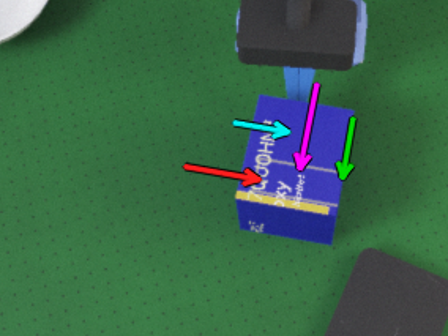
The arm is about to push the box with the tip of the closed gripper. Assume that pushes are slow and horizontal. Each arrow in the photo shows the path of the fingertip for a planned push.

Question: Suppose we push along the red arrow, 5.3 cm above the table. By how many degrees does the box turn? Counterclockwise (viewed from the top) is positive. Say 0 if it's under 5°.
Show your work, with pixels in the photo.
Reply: The push goes from [185, 166] to [258, 179].
In the photo, it goes mostly right.
The center of mass is at [295, 170]. Projected to the push's height, it's at [296, 158].
The push's line passes below the center of mass.
Pushing right, below the center of mass, turns it counterclockwise.
Answer: 7
